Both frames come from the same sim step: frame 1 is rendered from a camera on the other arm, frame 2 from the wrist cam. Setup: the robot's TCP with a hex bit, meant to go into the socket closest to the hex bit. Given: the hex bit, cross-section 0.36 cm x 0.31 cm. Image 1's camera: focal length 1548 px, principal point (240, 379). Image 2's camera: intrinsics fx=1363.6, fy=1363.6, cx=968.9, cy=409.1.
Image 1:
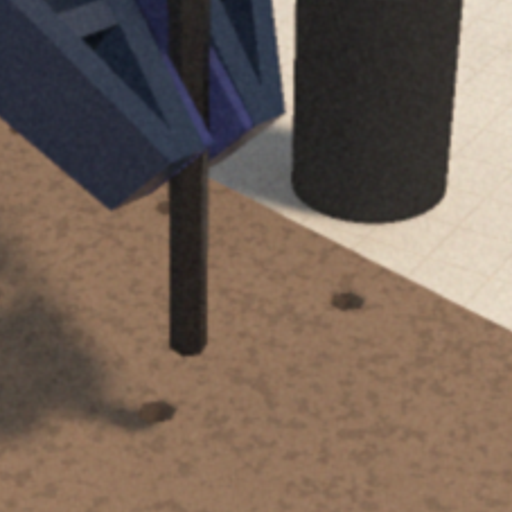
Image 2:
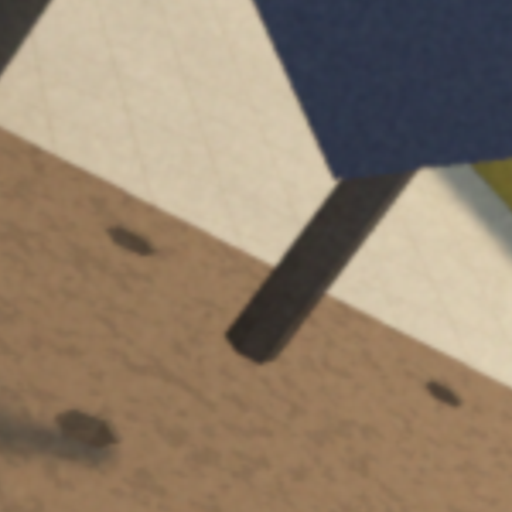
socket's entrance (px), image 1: (156, 409)
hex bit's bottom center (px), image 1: (188, 348)
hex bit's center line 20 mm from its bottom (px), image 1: (188, 158)
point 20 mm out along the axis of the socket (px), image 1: (148, 238)
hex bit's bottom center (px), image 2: (248, 349)
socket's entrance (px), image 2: (87, 425)
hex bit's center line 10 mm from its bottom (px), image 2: (332, 237)
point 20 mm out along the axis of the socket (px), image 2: (254, 200)
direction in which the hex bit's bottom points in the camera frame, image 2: [-0.65, 0.74, 0.17]
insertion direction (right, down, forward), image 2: [-0.66, 0.73, 0.19]
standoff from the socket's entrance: 10 mm
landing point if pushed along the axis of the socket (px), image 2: (166, 457)
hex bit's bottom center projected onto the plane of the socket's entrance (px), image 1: (190, 432)

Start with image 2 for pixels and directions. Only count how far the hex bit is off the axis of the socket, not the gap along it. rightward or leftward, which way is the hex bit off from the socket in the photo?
rightward

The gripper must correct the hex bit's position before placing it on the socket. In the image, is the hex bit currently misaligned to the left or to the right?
To the right

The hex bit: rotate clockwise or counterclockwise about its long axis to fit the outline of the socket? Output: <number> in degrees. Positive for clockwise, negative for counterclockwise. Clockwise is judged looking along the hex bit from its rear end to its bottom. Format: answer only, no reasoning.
-2

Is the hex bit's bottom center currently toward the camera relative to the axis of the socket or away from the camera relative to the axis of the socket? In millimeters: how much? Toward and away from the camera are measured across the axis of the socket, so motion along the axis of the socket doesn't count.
1 mm away

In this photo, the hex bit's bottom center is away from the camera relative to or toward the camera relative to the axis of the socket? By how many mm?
1 mm away
